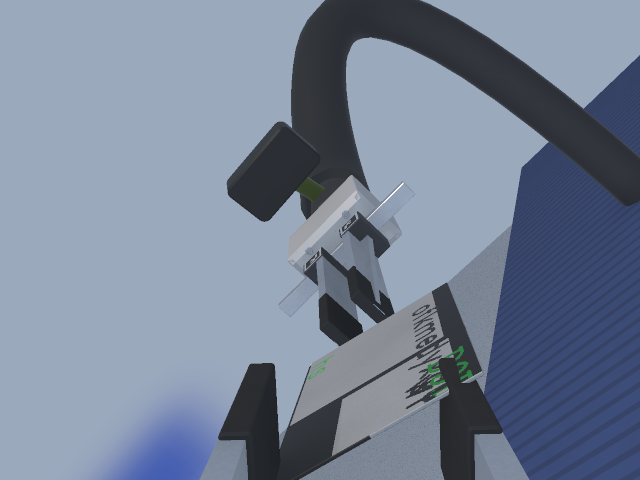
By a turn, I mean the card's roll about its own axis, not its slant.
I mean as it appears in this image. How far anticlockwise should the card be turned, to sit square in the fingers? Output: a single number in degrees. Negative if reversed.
-31
